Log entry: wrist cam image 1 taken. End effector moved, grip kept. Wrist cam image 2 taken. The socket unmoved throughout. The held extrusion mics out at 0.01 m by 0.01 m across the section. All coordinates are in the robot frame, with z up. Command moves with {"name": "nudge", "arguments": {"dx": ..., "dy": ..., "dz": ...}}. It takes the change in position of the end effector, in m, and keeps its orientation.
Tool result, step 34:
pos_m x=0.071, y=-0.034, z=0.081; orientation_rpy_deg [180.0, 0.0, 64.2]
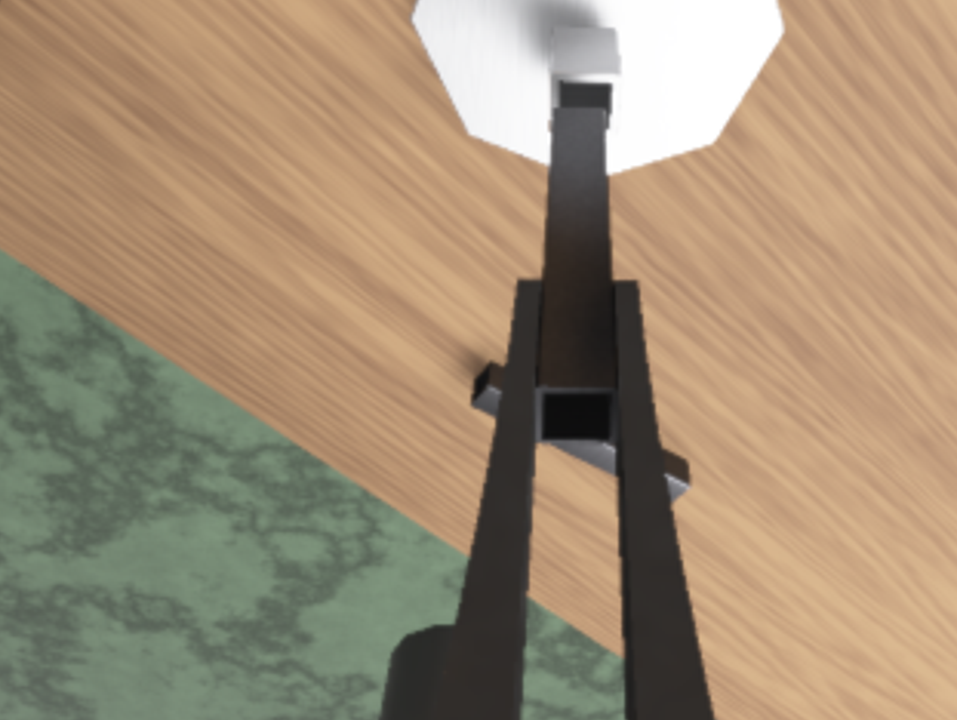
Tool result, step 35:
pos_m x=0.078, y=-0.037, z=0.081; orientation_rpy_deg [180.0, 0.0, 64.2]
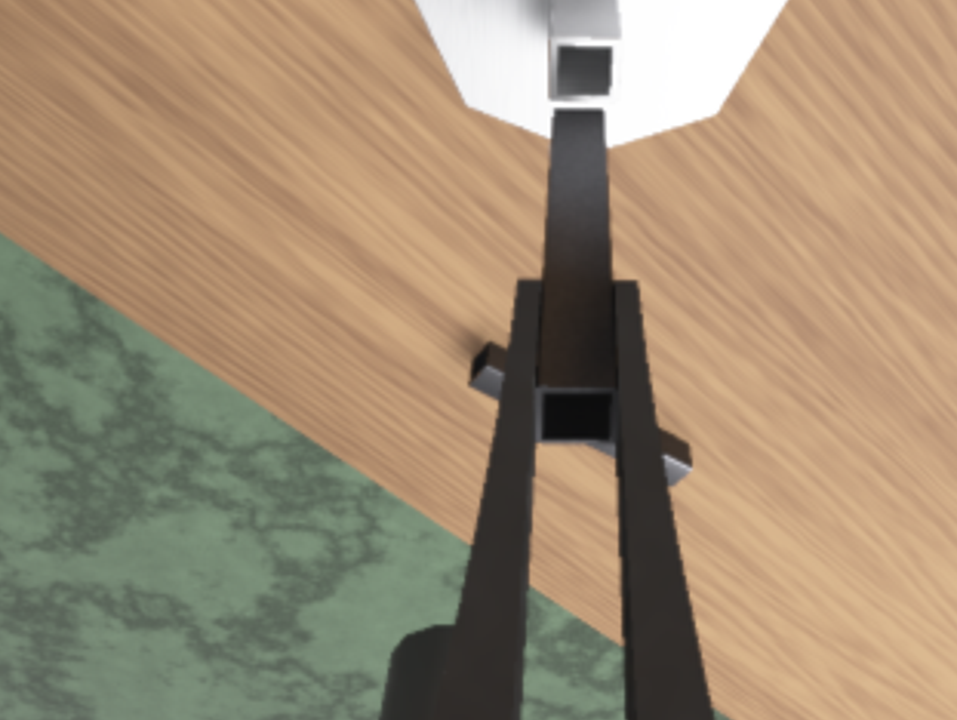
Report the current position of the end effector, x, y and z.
x=0.078, y=-0.037, z=0.081
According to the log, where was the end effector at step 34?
x=0.071, y=-0.034, z=0.081
